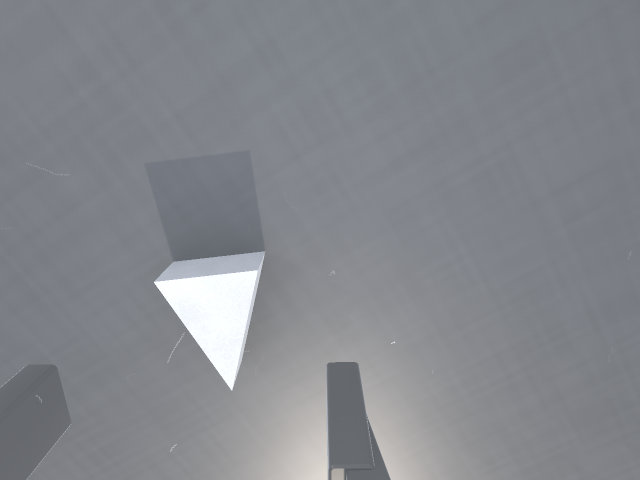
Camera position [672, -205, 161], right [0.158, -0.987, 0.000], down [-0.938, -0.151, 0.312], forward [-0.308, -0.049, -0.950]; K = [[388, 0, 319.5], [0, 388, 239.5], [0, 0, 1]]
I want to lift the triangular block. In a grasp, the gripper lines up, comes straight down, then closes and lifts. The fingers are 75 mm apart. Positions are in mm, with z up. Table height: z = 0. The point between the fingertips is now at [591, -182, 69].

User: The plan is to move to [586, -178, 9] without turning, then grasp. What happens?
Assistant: It's held firmly, and lifts cleanly.

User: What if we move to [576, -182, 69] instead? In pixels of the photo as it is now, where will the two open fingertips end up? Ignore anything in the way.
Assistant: [67, 435] and [318, 434]

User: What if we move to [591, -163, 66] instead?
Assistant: [3, 381] and [261, 379]

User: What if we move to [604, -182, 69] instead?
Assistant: [63, 356] and [334, 354]

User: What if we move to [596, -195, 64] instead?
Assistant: [118, 377] and [372, 375]
